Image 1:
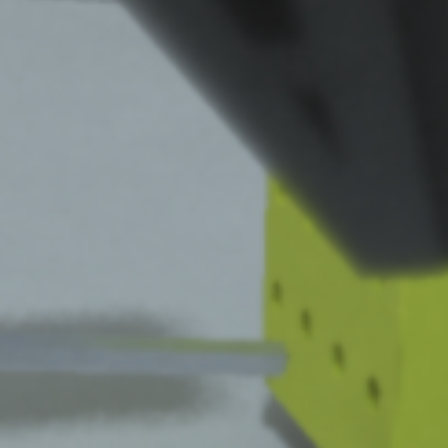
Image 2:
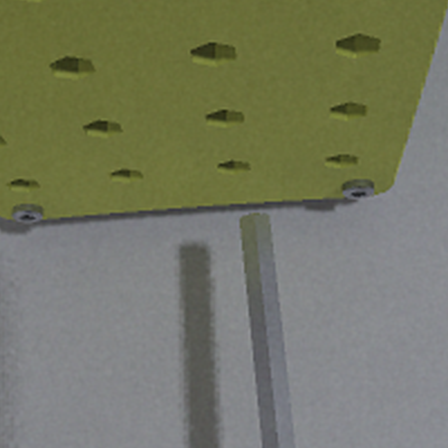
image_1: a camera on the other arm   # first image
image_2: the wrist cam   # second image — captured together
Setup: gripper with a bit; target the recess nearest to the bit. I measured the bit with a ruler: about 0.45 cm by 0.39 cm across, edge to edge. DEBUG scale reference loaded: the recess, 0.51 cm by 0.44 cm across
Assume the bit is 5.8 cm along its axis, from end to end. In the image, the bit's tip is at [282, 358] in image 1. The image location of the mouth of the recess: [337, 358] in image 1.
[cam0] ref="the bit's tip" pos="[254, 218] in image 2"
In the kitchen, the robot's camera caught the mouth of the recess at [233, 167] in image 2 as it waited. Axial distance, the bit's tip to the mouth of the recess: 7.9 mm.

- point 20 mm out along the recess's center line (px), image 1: [180, 366]
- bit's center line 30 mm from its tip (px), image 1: [39, 352]
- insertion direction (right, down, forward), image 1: [0.94, -0.06, 0.34]
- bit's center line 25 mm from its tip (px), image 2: [274, 407]
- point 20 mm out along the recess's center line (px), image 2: [240, 312]
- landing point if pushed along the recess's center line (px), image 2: [251, 163]
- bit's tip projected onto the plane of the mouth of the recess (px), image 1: [344, 355]

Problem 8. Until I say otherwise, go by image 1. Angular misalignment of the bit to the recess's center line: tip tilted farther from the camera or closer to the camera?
farther

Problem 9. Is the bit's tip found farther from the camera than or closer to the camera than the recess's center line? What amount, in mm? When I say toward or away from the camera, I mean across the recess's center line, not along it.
closer, 3 mm

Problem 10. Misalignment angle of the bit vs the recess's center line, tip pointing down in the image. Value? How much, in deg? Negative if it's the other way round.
4
